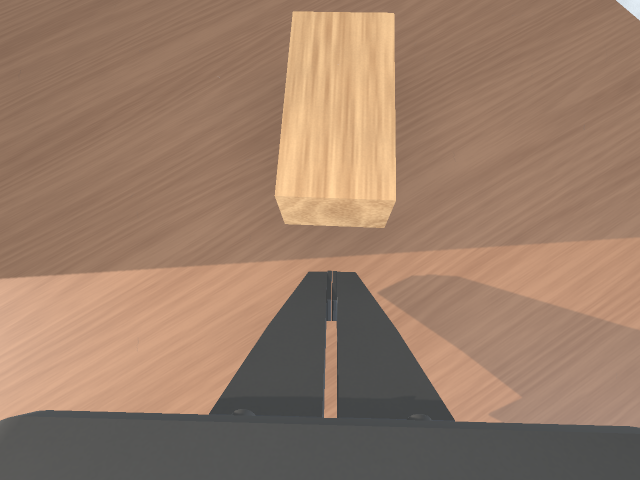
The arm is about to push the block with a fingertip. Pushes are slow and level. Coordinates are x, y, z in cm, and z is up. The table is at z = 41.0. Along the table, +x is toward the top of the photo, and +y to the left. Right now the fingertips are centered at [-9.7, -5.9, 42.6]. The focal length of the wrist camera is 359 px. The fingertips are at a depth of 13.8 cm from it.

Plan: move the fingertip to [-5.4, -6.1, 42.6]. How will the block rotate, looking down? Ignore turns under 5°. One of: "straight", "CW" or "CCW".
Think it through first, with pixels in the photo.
The push goes from [332, 280] to [336, 179].
In the photo, it goes mostly up.
The center of mass is at [338, 120].
The push's line passes through the center of mass.
Pushing up, through the center of mass, slides it with almost no turn.
Answer: straight

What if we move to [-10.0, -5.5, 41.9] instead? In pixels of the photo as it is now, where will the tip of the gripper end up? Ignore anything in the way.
[323, 290]

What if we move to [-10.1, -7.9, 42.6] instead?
[384, 290]

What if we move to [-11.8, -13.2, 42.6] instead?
[534, 337]

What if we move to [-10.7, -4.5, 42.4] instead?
[297, 307]

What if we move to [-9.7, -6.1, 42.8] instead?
[339, 279]

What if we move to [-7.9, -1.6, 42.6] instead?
[227, 236]
